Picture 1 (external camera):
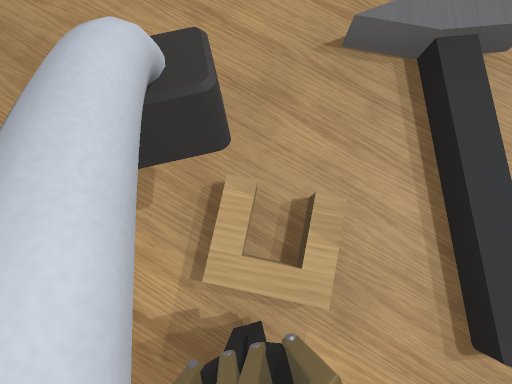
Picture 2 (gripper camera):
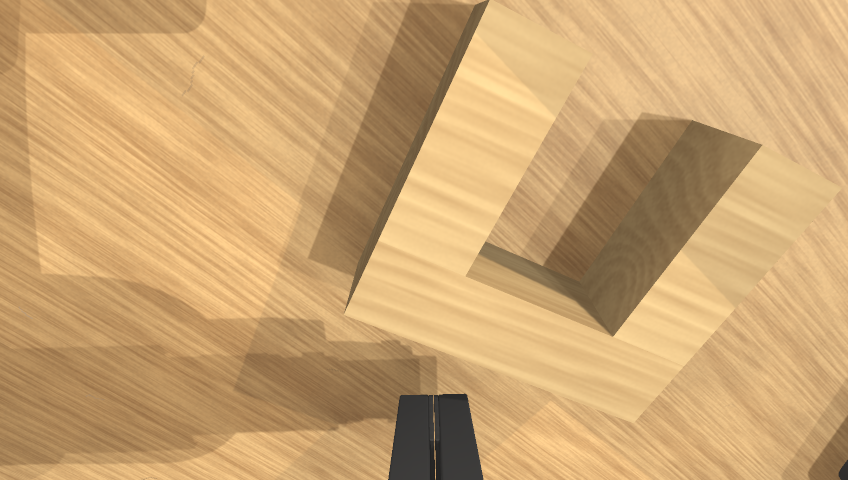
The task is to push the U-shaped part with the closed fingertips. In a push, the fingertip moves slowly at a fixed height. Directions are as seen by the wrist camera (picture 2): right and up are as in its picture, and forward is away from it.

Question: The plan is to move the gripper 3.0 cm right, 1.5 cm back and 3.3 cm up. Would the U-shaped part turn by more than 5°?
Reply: Yes
